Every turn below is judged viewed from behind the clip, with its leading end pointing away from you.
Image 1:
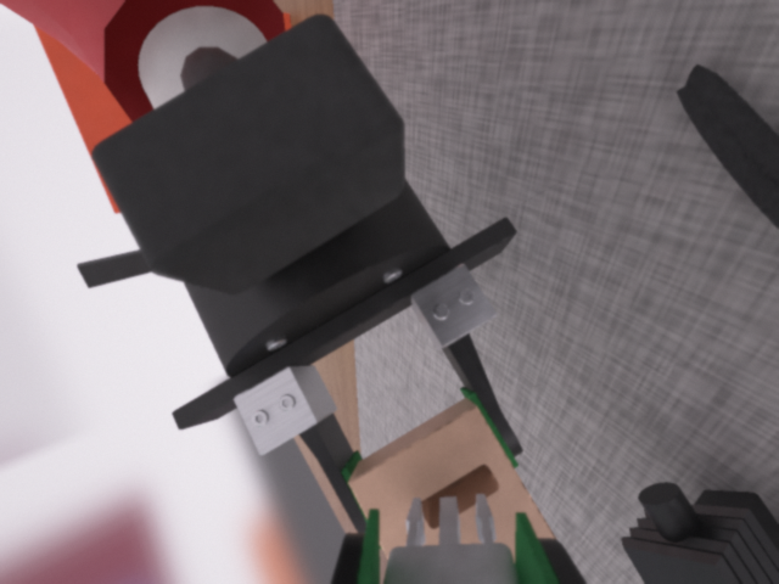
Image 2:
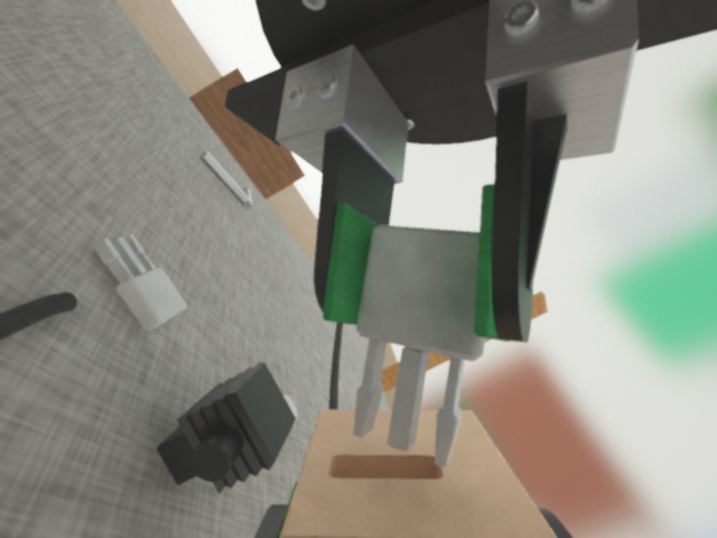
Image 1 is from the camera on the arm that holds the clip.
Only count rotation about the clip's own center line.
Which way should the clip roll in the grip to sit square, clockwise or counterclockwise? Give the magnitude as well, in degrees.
8 degrees clockwise
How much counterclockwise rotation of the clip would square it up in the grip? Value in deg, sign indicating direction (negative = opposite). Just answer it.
-8
